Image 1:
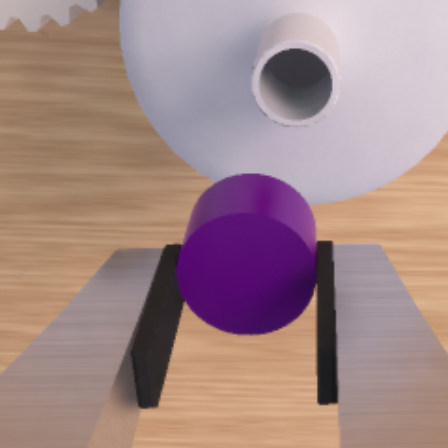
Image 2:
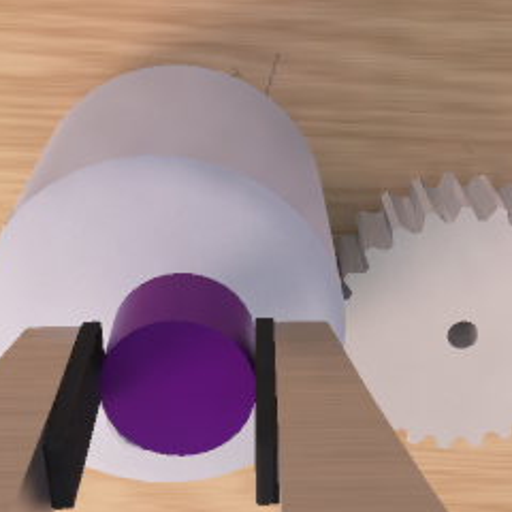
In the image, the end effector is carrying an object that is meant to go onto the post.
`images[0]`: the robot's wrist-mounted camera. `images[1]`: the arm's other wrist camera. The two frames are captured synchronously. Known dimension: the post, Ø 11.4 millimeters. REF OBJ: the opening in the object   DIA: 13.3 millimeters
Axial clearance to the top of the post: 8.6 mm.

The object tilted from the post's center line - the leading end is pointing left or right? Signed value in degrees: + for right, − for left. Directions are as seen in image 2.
1
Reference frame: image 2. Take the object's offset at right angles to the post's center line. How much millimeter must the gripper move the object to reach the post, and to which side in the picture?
3 mm to the left
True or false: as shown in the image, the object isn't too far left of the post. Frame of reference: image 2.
True
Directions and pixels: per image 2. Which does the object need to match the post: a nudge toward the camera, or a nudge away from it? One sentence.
It needs a nudge away from the camera.
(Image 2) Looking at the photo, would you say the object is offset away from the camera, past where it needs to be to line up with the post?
No
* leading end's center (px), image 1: [252, 231]
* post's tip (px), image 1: [295, 85]
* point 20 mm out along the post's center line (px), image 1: [289, 139]
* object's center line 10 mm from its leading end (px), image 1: [247, 269]
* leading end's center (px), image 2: [184, 337]
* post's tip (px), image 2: [149, 419]
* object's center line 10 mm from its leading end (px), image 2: [178, 382]
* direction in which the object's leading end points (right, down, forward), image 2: [-0.01, -0.47, 0.88]
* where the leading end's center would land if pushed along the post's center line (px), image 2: [187, 303]
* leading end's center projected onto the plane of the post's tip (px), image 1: [257, 204]
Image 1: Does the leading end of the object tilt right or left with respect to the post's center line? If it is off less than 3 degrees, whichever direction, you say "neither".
neither
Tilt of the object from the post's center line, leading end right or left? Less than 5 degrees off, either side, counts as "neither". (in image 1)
neither
